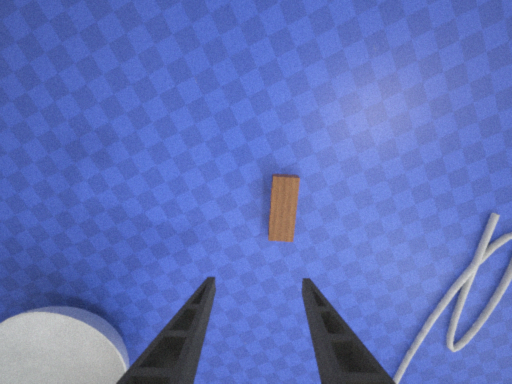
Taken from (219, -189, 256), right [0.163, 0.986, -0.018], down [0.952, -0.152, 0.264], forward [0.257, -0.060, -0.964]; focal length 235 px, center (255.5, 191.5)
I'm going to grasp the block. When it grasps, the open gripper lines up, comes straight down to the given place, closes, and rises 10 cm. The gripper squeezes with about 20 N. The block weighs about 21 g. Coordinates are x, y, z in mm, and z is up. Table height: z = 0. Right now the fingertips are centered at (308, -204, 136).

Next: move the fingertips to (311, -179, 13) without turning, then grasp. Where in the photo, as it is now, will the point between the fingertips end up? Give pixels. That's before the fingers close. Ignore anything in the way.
(282, 212)

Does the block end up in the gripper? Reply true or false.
true
